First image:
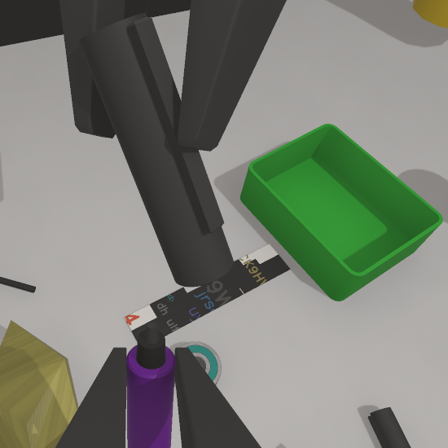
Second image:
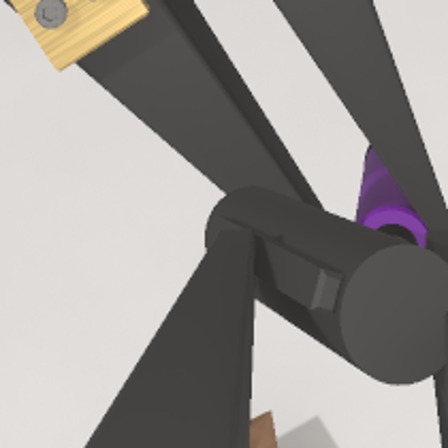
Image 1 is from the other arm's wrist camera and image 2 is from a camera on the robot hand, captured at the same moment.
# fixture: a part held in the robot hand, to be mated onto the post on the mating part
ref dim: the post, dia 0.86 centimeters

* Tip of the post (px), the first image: [151, 325]
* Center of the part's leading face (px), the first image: [203, 270]
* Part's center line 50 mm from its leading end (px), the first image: [113, 32]
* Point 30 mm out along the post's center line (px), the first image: [153, 231]
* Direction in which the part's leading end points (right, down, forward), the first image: [0.36, 0.89, 0.27]
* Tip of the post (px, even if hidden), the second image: [392, 267]
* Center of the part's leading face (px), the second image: [250, 235]
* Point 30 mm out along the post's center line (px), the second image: [391, 320]
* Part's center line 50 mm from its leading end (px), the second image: [399, 312]
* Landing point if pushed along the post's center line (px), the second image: [274, 192]
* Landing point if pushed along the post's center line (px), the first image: [194, 381]
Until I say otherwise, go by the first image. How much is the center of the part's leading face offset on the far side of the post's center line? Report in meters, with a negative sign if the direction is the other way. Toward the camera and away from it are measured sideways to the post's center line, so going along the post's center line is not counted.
-0.0184
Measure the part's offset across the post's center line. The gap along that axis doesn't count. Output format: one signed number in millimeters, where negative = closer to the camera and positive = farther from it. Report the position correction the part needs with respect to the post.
18.4
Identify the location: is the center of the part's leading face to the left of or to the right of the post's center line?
Right
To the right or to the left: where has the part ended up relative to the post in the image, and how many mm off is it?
To the right, 11.7 mm
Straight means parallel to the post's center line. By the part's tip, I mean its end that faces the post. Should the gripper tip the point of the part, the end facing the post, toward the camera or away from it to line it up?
Away from it
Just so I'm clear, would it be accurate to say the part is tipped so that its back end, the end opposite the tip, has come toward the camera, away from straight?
No
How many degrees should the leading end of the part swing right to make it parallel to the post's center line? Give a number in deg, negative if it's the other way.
-22
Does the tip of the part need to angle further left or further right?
Further left
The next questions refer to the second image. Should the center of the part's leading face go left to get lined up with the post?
No
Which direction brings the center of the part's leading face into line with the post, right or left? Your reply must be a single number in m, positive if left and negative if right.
-0.0187
